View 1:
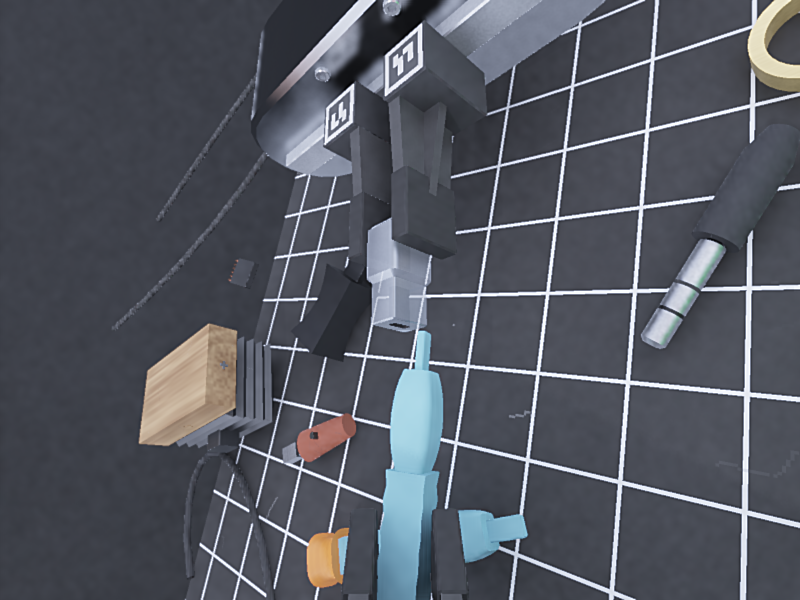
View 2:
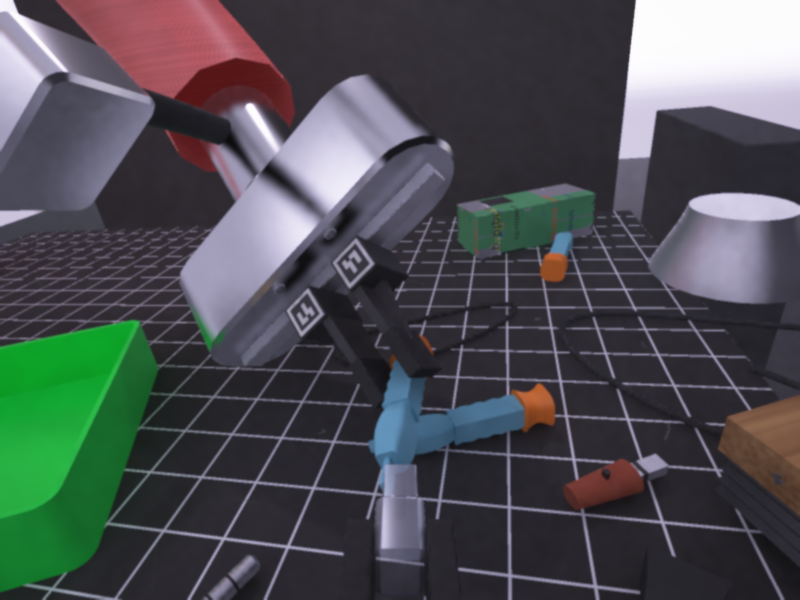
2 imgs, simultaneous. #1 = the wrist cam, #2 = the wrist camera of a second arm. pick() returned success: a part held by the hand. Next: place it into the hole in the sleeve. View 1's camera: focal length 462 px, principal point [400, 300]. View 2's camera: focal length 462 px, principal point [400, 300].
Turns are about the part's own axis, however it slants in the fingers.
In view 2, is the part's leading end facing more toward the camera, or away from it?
toward
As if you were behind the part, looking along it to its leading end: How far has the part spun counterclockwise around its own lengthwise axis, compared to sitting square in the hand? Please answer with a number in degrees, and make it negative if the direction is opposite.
22
